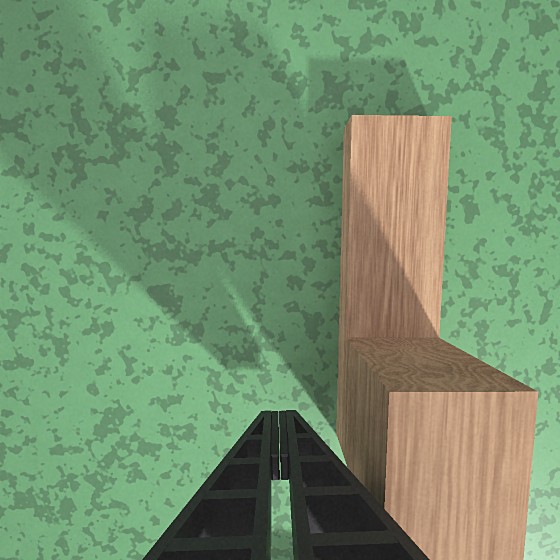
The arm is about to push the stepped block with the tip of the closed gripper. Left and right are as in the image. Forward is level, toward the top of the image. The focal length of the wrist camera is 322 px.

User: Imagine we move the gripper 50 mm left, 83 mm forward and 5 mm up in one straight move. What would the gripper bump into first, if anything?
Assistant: Nothing
